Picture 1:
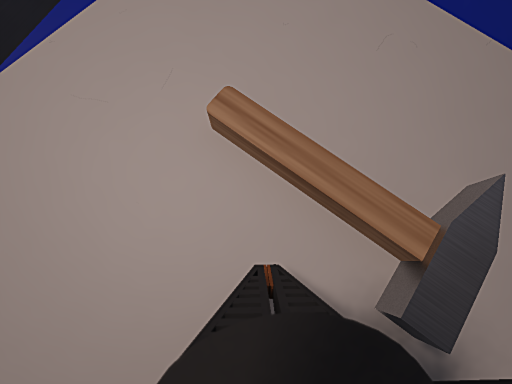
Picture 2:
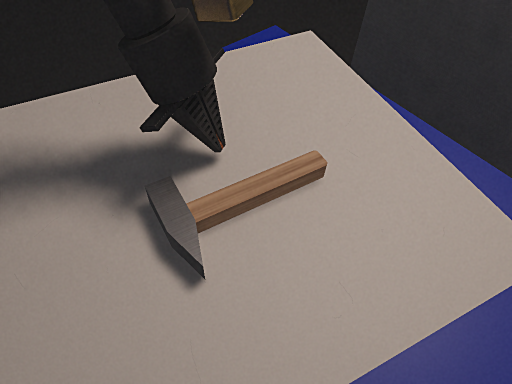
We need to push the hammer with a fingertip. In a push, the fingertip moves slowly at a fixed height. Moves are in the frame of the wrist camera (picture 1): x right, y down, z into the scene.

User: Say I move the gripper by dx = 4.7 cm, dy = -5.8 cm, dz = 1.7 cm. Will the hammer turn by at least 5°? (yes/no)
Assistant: yes

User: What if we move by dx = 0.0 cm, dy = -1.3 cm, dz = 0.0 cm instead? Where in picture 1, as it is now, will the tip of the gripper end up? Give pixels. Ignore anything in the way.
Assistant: (266, 247)
